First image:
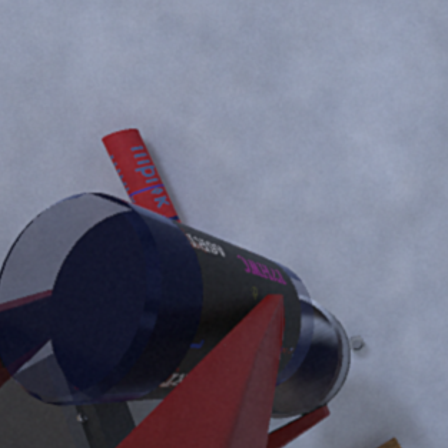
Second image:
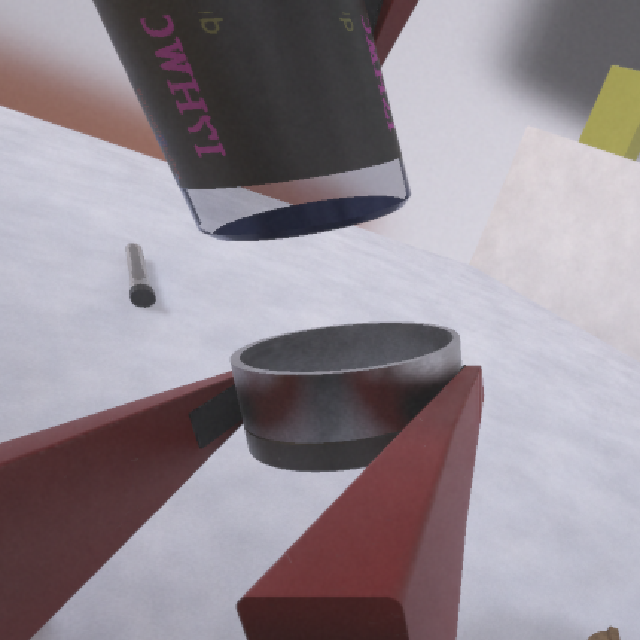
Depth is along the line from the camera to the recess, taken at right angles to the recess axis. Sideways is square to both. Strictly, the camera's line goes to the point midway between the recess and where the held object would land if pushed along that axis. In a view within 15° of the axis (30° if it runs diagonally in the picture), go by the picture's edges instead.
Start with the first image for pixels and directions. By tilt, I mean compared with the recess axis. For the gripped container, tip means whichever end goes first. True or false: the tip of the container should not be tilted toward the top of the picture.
True

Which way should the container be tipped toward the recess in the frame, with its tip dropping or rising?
dropping

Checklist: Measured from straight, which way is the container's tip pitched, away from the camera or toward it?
The tip is pitched 13° toward the camera.

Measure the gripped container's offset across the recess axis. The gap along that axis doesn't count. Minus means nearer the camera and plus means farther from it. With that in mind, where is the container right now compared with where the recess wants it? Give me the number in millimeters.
+2.4 mm

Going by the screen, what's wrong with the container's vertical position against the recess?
It's high

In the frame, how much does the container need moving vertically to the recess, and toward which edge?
8.3 mm, toward the bottom edge
